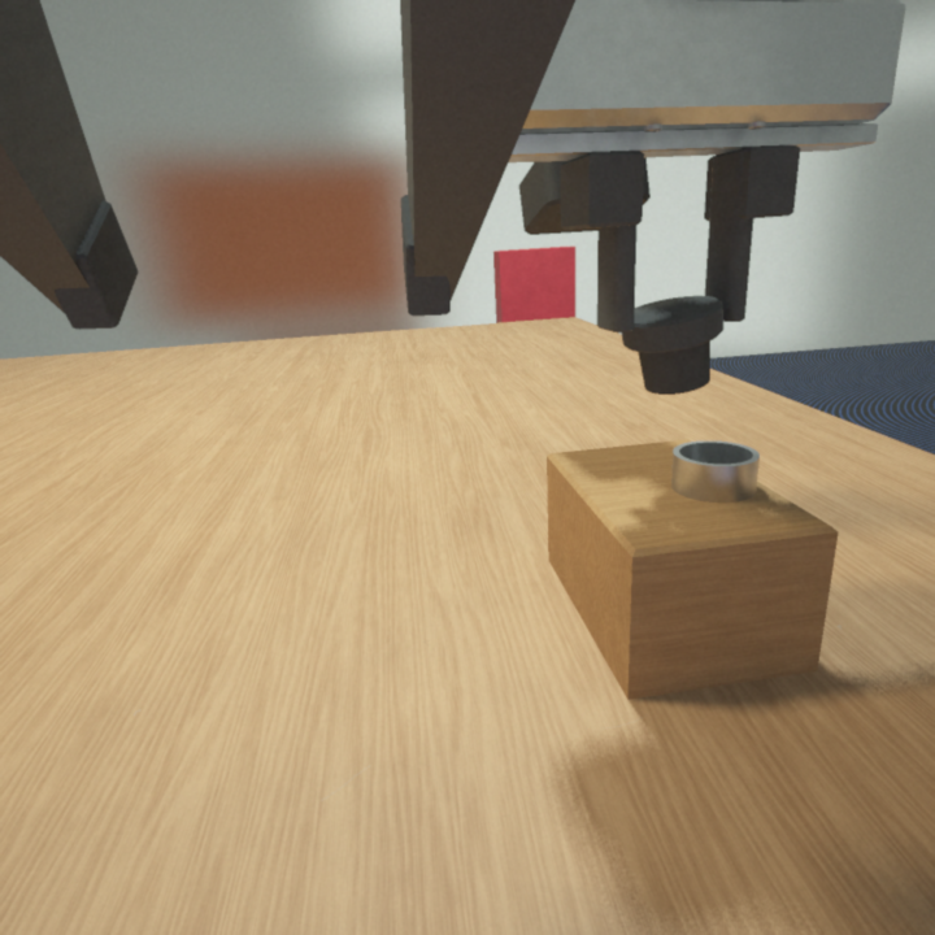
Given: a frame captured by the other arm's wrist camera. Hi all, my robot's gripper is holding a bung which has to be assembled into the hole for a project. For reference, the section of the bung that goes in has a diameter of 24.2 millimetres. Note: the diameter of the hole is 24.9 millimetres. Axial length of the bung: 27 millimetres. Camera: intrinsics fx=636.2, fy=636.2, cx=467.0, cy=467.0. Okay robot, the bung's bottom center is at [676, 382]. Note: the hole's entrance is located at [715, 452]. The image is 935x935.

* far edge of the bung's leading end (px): [677, 372]
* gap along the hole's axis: 24.5 mm
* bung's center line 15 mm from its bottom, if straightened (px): [679, 341]
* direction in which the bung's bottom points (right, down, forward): [0.23, 0.88, 0.41]
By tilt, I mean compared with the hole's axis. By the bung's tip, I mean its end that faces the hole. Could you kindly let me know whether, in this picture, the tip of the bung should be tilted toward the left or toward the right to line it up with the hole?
The tip should be tilted toward the left.
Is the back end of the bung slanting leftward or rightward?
It slants leftward.
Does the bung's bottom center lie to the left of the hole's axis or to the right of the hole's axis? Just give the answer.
left
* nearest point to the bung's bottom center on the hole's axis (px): [720, 386]
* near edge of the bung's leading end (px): [675, 394]
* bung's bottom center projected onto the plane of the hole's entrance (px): [673, 447]
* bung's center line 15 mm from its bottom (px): [672, 342]
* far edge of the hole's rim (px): [715, 442]
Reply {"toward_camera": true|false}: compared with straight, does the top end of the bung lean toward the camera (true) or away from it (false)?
{"toward_camera": true}
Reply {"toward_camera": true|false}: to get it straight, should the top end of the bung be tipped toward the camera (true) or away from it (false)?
{"toward_camera": false}
